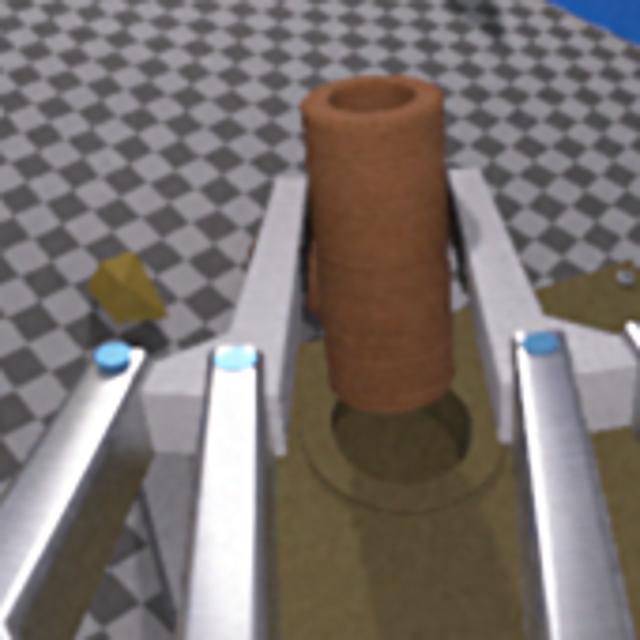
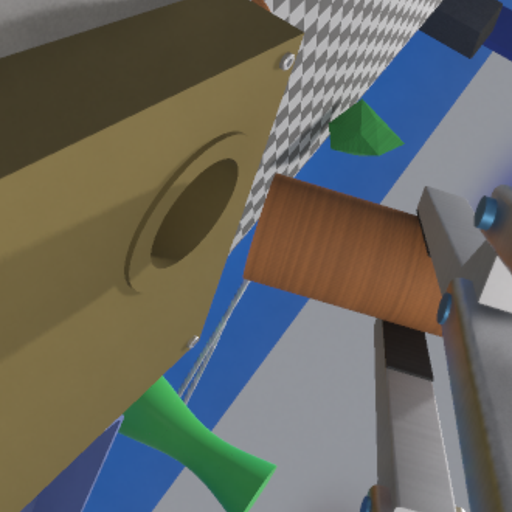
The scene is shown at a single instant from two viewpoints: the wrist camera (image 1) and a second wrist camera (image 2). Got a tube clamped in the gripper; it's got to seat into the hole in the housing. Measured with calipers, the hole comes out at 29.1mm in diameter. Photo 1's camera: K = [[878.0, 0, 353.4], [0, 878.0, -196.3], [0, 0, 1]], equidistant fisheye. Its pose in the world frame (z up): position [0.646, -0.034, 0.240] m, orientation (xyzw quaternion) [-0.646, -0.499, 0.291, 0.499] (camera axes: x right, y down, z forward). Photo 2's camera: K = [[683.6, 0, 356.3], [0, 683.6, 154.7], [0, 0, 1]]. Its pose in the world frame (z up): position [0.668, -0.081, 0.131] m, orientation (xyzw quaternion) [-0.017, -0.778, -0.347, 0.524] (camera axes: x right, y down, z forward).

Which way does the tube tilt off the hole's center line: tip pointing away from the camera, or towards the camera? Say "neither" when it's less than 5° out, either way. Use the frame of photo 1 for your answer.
towards
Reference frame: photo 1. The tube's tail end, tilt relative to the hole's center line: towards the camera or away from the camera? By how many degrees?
15° away
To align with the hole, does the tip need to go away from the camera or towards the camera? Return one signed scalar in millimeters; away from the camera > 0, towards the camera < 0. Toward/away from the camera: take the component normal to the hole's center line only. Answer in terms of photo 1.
-3.5
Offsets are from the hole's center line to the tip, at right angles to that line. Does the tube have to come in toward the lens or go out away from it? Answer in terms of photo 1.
in
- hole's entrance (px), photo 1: (402, 425)
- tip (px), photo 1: (391, 373)
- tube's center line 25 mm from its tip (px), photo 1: (384, 271)
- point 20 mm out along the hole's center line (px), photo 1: (419, 374)
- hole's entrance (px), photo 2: (197, 213)
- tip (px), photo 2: (260, 225)
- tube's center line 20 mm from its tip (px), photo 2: (345, 250)
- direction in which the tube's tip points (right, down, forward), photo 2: [-0.95, -0.29, -0.05]
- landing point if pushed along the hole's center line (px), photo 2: (215, 194)
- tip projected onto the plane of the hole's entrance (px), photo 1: (382, 405)
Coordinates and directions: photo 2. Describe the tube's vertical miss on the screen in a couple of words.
Too far up
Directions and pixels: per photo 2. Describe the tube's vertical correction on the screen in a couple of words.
Move it down
